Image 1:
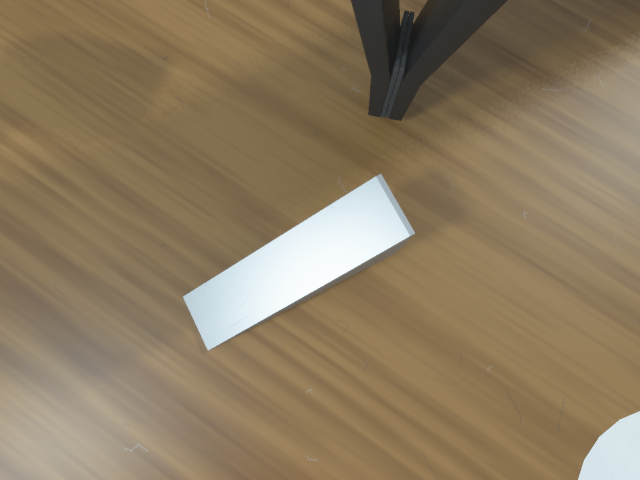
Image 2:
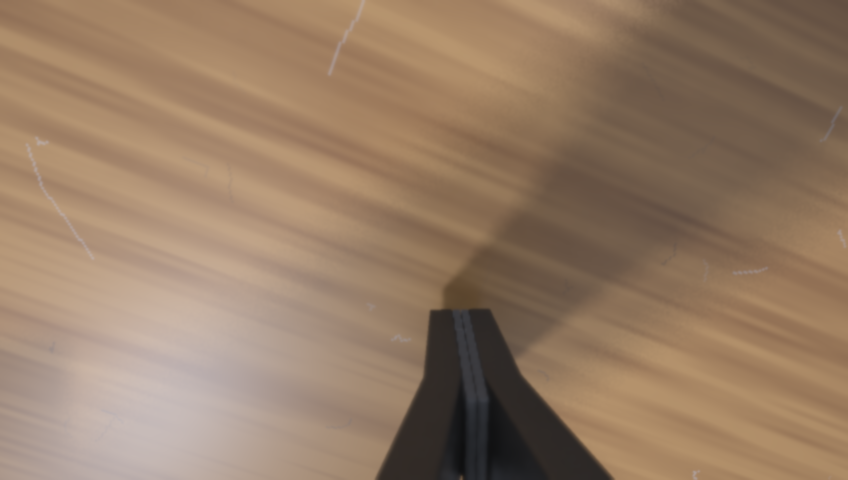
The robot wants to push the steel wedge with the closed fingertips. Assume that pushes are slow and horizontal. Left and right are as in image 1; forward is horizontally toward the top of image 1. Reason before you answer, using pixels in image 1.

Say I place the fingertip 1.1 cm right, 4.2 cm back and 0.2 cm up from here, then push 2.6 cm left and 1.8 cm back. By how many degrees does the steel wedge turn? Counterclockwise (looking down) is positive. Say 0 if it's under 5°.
Center of mass: (318, 255)
Path: (419, 186) to (357, 229)
Looking along the push, its line passes 0.1 cm right of the center of mass.
That leaves almost no lever to turn it.
Answer: 0
